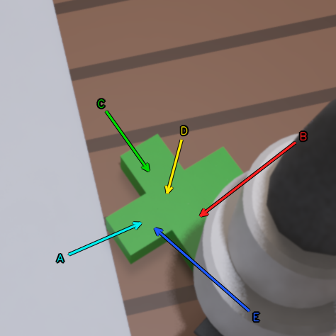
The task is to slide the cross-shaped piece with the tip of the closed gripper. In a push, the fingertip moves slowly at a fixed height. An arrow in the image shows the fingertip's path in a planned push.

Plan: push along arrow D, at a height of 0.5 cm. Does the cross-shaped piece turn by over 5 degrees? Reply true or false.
true

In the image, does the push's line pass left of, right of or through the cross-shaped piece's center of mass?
Left of it

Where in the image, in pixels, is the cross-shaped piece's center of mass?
(177, 205)

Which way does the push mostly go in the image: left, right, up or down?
down
